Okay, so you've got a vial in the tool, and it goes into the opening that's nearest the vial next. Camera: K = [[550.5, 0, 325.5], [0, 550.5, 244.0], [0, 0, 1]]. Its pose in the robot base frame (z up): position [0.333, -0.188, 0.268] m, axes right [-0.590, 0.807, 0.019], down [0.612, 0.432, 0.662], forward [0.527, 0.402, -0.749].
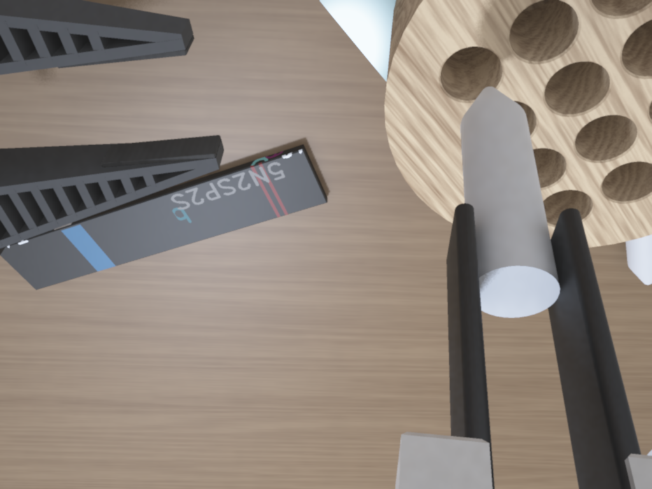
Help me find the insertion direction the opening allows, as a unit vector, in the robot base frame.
[-0.18, 0.04, -0.98]

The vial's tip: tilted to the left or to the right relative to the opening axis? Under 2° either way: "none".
none

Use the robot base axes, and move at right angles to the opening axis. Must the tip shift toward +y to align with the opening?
No

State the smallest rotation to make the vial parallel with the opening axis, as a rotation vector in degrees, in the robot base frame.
[0, 0, 0]

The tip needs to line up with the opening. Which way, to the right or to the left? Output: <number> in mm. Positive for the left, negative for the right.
5.2

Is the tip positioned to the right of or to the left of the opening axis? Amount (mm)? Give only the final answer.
Right, 5.2 mm

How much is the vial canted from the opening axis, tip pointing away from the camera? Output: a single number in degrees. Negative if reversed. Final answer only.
0

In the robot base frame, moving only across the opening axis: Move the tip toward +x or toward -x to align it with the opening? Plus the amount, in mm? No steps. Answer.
+x, 3.5 mm
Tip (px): [489, 93]
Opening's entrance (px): [471, 75]
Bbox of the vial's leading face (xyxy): [481, 86, 496, 99]
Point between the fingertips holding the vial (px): [508, 235]
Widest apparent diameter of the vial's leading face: 16 px
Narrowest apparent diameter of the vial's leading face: 13 px
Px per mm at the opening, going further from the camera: 2.5
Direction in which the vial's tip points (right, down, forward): [0.12, -0.74, 0.66]
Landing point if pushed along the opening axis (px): [486, 74]
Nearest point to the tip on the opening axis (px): [472, 93]
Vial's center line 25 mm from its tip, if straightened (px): [494, 139]
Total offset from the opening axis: 5.3 mm
